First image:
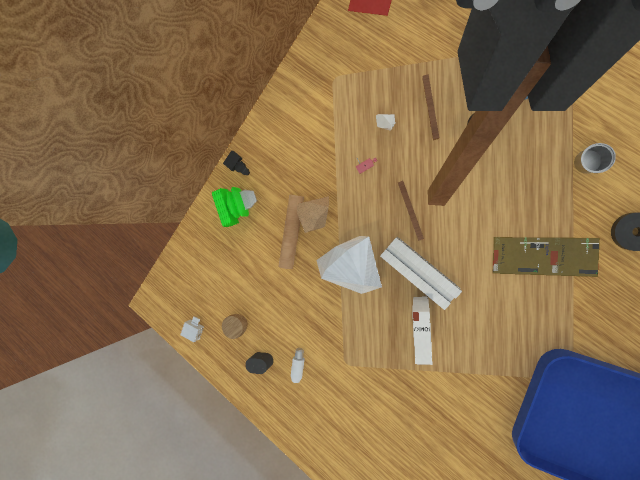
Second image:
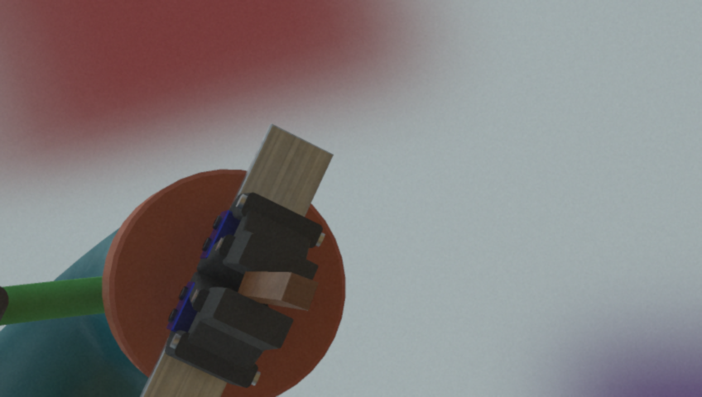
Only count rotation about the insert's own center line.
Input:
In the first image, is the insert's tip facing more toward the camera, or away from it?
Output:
away

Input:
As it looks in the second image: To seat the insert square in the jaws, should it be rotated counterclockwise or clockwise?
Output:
clockwise
